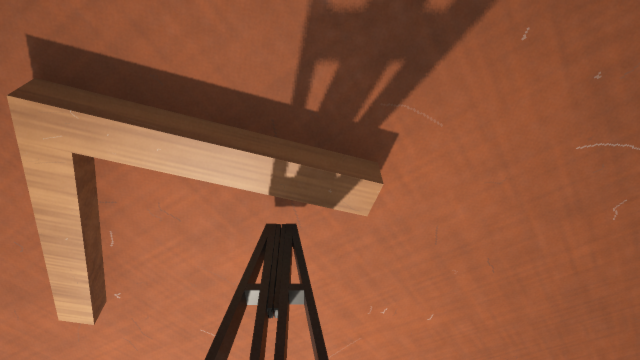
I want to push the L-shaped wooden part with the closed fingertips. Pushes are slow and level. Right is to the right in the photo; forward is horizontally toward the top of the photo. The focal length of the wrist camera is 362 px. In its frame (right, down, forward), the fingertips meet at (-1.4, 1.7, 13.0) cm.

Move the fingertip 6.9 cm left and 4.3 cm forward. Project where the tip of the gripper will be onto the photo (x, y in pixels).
(31, 123)

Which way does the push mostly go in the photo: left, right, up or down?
left

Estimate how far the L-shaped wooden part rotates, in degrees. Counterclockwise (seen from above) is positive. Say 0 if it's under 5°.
11

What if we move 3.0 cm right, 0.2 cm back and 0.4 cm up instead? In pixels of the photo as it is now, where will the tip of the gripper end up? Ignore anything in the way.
(366, 239)
